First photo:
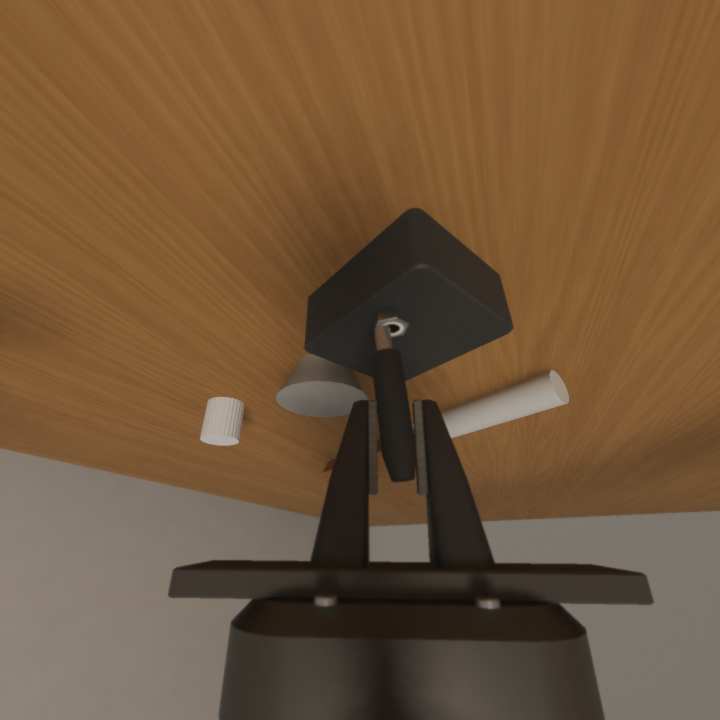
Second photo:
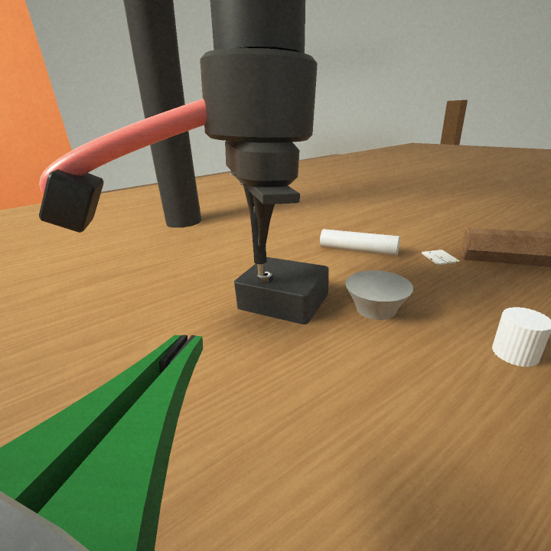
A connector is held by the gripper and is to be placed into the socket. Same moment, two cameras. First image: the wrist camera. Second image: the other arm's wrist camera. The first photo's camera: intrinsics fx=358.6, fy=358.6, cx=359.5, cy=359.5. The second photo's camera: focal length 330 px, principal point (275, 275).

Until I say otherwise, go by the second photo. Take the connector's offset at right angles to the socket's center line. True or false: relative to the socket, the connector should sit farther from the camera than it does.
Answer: True

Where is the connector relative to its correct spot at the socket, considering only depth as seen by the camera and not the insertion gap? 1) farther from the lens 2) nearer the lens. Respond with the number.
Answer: 2

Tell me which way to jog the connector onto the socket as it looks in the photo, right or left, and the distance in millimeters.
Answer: Right, 3 millimeters

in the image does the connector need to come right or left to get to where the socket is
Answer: right

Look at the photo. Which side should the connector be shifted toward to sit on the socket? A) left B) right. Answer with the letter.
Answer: B

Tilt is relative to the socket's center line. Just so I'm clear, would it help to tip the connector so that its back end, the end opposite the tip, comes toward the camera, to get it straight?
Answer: Yes

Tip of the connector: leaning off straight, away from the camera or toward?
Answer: Toward
